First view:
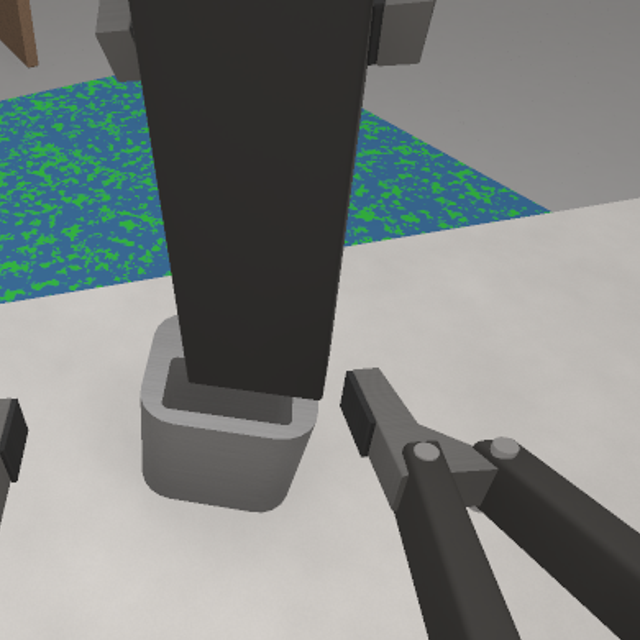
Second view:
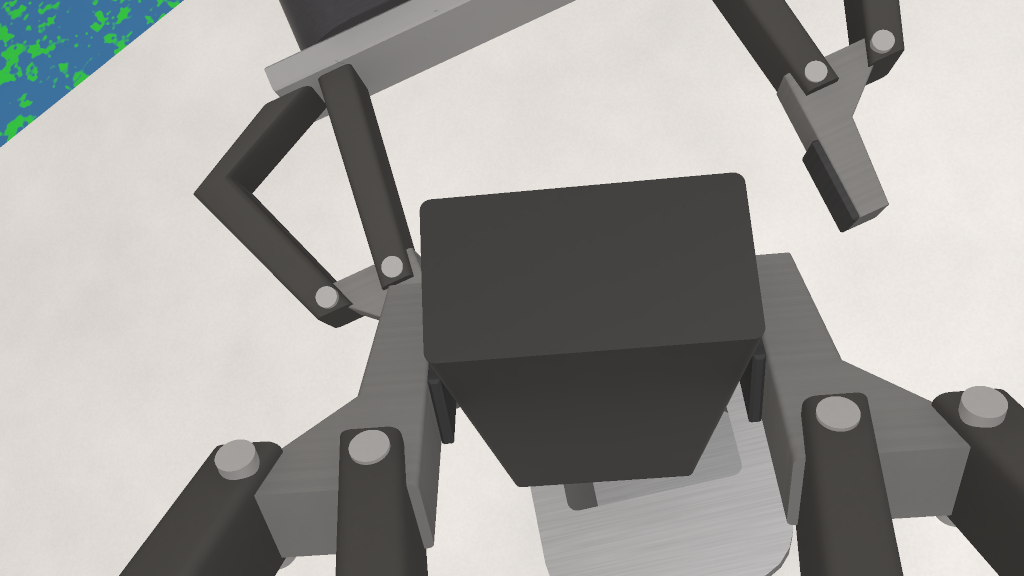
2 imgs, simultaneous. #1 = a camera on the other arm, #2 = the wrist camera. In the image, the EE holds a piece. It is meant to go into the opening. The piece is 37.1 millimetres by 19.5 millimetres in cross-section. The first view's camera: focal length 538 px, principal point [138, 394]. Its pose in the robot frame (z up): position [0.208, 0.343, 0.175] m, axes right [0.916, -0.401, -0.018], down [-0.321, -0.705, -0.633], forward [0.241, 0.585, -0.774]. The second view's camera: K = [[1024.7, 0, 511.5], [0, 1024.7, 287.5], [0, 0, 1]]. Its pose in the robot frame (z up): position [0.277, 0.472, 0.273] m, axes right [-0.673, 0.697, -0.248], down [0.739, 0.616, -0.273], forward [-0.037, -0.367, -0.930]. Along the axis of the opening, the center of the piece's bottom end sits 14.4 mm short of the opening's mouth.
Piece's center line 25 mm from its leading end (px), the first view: [257, 297]
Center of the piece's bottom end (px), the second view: [600, 434]
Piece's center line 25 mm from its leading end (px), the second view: [598, 411]
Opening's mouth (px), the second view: [644, 445]
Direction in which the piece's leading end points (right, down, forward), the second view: [0.10, 0.31, 0.95]
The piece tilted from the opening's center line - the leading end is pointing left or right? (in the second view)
Left
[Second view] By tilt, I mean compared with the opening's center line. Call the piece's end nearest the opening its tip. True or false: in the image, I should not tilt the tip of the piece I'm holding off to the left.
True
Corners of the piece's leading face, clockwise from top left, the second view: [509, 395], [684, 382], [694, 475], [514, 487]
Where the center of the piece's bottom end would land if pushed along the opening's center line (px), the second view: [610, 443]
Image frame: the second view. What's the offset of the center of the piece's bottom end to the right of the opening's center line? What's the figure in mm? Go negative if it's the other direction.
-7.4
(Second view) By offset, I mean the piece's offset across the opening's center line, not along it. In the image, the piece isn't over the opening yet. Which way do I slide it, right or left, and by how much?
Right, 7.4 mm
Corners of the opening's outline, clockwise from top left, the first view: [171, 356], [293, 372], [292, 426], [160, 407]
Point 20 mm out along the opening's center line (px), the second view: [631, 432]
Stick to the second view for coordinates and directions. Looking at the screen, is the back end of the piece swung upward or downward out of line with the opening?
upward
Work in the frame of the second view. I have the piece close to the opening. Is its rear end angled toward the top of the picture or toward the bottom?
Top
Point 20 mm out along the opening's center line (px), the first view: [236, 344]
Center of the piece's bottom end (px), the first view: [258, 365]
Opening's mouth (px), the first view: [228, 389]
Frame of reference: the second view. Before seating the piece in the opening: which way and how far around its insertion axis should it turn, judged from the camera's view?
counterclockwise 8°
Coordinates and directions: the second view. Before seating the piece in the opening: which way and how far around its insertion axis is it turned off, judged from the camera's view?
clockwise 8°
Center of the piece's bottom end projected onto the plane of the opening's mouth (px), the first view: [251, 397]
